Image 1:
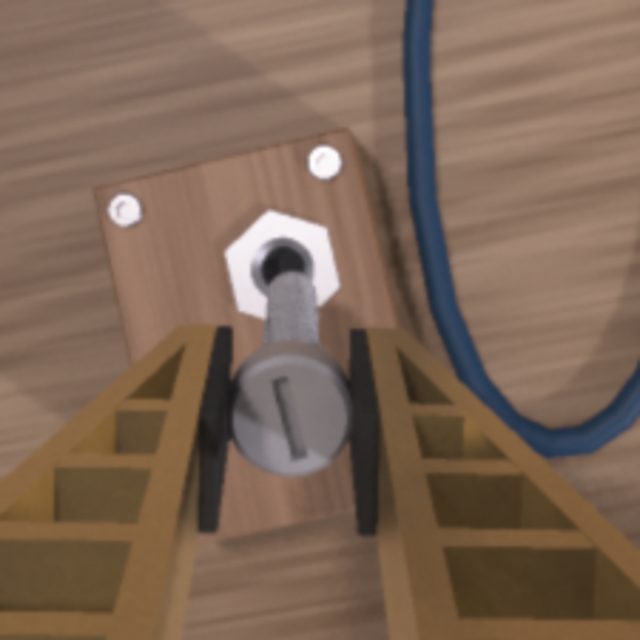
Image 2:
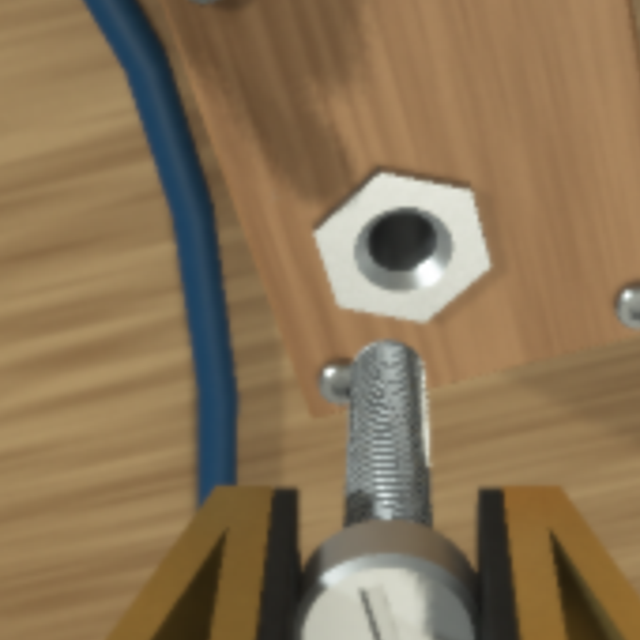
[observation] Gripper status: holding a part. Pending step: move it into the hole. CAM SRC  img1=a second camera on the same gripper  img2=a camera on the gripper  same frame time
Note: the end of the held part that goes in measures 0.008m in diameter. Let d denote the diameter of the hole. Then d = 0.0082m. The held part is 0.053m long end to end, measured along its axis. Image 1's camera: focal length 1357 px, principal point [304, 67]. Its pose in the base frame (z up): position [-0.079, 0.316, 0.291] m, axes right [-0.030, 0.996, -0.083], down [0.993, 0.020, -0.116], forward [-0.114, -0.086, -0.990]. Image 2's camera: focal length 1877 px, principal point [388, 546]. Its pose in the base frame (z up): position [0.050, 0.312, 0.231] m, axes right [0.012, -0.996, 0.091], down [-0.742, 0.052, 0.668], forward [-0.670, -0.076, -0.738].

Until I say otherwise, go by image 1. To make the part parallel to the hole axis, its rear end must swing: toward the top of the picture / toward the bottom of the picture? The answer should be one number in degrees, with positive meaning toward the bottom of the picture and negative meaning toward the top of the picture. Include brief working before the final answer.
Tip at [292, 295]
50 mm back along its center line: [289, 410]
If it were straight, that would be at [254, 315]
The difference has a component of 95.4 px toward the bottom of the picture
At about 8.36 px/mm, that's 95.4 / 8.36 = 11.4 mm
Its rear end leans asin(11.4 / 50) = 13° that way, so its tip points toward the top of the picture
Final answer: -13

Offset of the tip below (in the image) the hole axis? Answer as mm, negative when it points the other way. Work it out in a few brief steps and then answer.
Tip at [292, 295], hole at [282, 269]
Gap along the axis ≈ 27.5 mm
Pushed straight in, it lands at [306, 287]
Its miss has a component of 18.0 px toward the bottom of the picture
Scale that way ≈ 5.65 px/mm
Offset = 18.0 / 5.65 = 3.2 mm
Final answer: 3.2

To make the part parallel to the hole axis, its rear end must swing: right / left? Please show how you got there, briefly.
Tip at [292, 295]
50 mm back along its center line: [289, 410]
If it were straight, that would be at [254, 315]
The difference has a component of 34.8 px right
At about 8.2 px/mm, that's 34.8 / 8.2 = 4.2 mm
Its rear end leans asin(4.2 / 50) = 5° that way, so its tip points left
Final answer: Left
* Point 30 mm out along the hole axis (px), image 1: [263, 275]
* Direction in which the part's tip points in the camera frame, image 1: [0.00, -0.11, 0.99]
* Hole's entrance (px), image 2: [403, 250]
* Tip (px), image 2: [388, 372]
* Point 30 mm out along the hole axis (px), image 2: [431, 409]
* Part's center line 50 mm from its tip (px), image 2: [388, 623]
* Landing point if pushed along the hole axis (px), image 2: [366, 229]

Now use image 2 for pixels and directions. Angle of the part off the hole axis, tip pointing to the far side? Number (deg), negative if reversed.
14

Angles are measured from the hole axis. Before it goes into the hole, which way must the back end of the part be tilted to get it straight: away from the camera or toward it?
The back end must be tilted 14° away from the camera.
